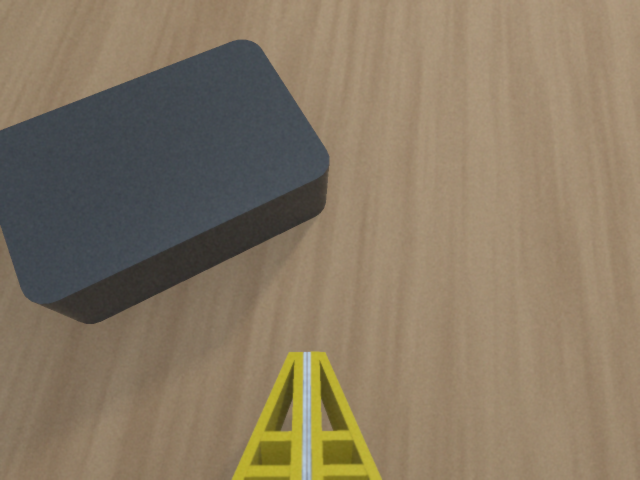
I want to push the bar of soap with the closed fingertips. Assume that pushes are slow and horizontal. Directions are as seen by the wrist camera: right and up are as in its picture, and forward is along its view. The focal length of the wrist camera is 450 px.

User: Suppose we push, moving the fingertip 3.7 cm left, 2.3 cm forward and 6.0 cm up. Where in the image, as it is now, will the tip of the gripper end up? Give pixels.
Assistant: [194, 160]

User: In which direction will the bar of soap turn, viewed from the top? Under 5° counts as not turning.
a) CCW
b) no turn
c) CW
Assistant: a

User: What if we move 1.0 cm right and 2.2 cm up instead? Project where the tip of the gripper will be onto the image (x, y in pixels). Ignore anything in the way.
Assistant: [345, 288]
